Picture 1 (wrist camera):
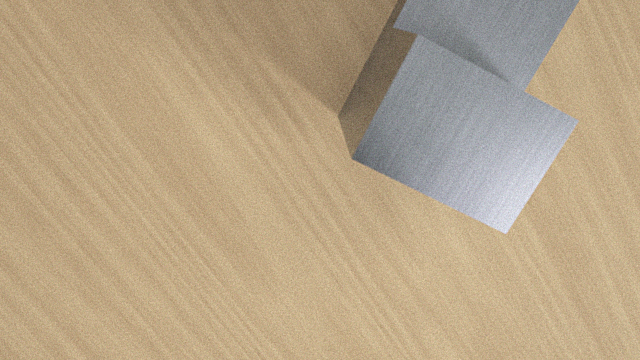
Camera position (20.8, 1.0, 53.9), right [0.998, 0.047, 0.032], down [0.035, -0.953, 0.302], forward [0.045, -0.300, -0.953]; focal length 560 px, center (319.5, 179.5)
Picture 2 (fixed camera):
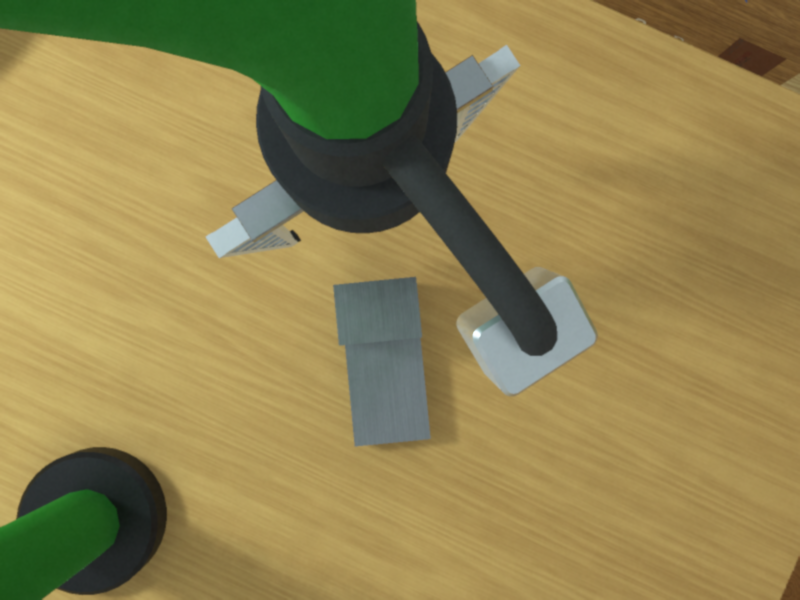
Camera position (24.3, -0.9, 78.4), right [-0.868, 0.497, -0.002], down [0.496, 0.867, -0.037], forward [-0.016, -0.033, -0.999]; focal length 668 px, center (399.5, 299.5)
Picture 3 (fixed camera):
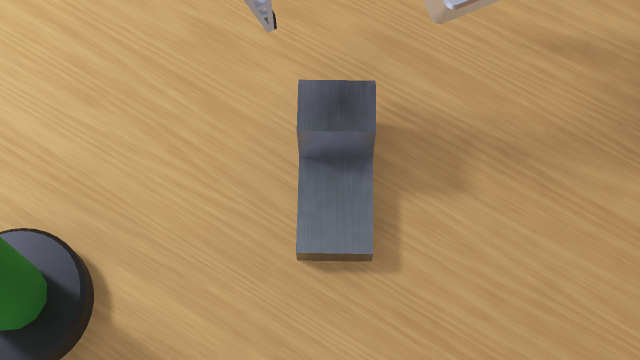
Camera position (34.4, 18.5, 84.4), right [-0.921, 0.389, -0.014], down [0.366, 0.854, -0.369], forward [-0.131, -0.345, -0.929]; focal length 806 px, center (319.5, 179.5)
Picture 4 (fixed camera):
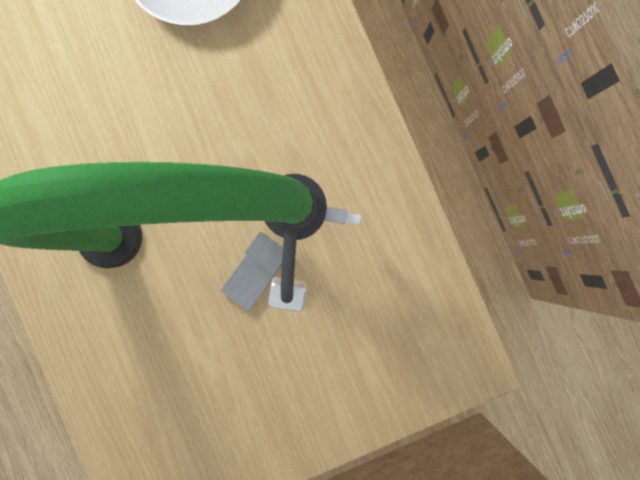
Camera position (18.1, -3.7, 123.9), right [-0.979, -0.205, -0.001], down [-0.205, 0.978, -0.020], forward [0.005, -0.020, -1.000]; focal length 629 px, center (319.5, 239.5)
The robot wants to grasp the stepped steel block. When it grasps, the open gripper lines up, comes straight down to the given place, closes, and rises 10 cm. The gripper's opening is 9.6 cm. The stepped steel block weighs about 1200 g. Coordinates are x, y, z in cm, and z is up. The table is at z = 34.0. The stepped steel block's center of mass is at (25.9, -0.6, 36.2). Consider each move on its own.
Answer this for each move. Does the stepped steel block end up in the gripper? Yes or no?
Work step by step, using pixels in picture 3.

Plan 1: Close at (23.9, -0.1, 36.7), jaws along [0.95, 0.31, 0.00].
Open fingertips: (311, 192) and (421, 103)
Their height above the table: 2.7 cm
Way in: clear.
The fingers overlap it by 3.1 cm from their tips.
They meet a corner or a slope.
That's too steep for friction to hold.
Answer: No

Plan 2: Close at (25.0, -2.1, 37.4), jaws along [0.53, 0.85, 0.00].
Open fingertips: (328, 190) and (350, 57)
Their height above the table: 3.4 cm
Way in: clear.
The fingers overlap it by 2.4 cm from their tips.
Width at the pads: 3.5 cm
Once gripped, the pads press on it about 5° from head-on.
Weight: about 1200 g
Center of mass: (335, 155), 1.8 cm horizontally from the middle of where it's gripped
The pads can hold that.
Answer: Yes

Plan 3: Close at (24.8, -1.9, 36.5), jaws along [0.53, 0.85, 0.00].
Open fingertips: (332, 198) and (354, 66)
Their height above the table: 2.5 cm
Way in: clear.
The fingers overlap it by 3.3 cm from their tips.
Width at the pads: 3.5 cm
Once gripped, the pads press on it about 5° from head-on.
Weight: about 1200 g
Center of mass: (335, 155), 1.9 cm horizontally from the middle of where it's gripped
The pads can hold that.
Answer: Yes

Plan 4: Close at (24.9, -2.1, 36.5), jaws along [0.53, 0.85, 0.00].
Open fingertips: (329, 196) and (351, 64)
Their height above the table: 2.5 cm
Way in: clear.
The fingers overlap it by 3.2 cm from their tips.
Width at the pads: 3.6 cm
Once gripped, the pads press on it about 5° from head-on.
Weight: about 1200 g
Center of mass: (335, 155), 1.8 cm horizontally from the middle of where it's gripped
The pads can hold that.
Answer: Yes
